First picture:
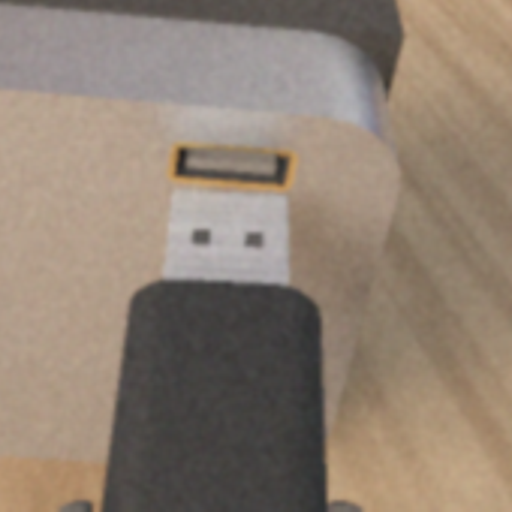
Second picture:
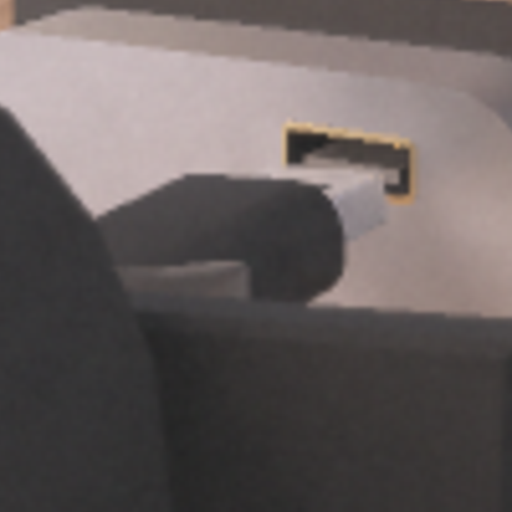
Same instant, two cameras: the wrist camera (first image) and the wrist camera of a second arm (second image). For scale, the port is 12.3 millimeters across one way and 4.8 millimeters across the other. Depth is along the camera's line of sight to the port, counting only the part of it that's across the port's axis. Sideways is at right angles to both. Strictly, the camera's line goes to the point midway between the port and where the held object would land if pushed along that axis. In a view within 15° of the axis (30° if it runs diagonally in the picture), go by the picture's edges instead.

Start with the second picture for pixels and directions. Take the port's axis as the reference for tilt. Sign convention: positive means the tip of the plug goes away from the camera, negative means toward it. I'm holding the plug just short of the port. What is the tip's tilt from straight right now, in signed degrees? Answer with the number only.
-3
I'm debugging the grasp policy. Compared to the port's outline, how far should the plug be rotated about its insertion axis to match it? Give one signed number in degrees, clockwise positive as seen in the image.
6°
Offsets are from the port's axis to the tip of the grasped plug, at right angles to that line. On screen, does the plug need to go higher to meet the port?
Yes
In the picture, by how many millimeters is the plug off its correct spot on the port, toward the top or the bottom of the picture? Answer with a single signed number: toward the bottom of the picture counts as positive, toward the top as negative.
+1.5 mm
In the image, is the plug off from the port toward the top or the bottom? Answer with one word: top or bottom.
bottom
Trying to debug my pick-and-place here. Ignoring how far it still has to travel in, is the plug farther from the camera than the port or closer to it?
Farther
